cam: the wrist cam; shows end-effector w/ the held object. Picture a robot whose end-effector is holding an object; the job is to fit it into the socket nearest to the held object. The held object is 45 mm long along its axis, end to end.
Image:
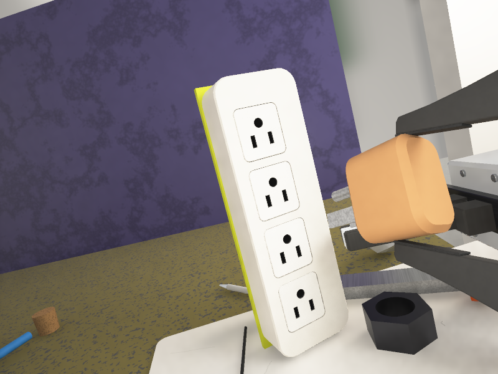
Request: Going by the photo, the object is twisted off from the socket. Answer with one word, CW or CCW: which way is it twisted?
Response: CW

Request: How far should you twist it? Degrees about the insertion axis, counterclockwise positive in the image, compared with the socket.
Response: +16

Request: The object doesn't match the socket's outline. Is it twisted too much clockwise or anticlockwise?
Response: clockwise

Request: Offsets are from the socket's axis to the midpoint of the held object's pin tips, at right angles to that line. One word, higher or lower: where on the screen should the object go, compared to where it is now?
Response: higher

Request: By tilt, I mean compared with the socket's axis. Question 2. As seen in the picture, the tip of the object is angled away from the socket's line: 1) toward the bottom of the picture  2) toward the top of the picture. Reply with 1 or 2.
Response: 1

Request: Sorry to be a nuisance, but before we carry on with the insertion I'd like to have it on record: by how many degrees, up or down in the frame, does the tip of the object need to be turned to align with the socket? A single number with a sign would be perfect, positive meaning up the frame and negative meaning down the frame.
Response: +17°

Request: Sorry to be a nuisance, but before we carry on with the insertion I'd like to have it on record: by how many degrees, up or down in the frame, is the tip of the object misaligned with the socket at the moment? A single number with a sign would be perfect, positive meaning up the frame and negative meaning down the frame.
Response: -17°

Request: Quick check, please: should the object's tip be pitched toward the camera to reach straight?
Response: No

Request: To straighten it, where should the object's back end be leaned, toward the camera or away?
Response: It should be leaned toward the camera.

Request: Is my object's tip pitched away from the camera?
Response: No.

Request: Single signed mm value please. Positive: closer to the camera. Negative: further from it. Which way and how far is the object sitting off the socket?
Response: 7.4

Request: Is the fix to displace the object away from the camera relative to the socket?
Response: Yes

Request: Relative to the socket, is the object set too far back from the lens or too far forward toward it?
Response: Too far forward toward the lens, 7.4 mm.
